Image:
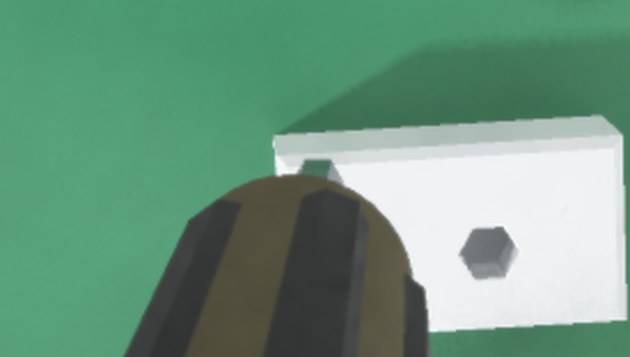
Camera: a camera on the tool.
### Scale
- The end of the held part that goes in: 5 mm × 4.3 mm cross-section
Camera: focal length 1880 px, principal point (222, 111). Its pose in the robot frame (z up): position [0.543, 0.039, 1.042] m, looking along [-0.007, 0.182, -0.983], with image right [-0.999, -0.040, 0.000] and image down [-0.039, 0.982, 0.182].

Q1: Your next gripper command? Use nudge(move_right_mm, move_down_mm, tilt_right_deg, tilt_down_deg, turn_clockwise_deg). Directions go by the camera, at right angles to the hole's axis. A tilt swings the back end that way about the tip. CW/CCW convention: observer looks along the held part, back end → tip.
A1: nudge(17.0, 8.7, 6, 0, -4)
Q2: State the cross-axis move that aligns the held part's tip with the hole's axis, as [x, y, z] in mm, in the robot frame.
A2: [-17.4, 8.0, 0.0]
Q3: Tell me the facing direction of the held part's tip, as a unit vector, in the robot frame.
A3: [-0.10, -0.01, -1.00]
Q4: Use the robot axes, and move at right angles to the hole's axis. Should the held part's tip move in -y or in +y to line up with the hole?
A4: +y
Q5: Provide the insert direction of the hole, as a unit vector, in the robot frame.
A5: [0.00, 0.00, -1.00]
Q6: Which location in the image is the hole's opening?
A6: (489, 253)
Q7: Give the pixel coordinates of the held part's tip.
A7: (317, 181)
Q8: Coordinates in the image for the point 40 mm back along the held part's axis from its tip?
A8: (290, 305)
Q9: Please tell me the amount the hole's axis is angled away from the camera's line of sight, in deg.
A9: 17 degrees
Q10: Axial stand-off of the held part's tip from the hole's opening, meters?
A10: 0.0068 m
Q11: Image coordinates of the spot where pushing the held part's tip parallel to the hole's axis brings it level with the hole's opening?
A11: (314, 165)
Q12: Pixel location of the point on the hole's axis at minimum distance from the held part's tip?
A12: (499, 272)
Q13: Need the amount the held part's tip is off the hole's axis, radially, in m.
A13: 0.0191 m
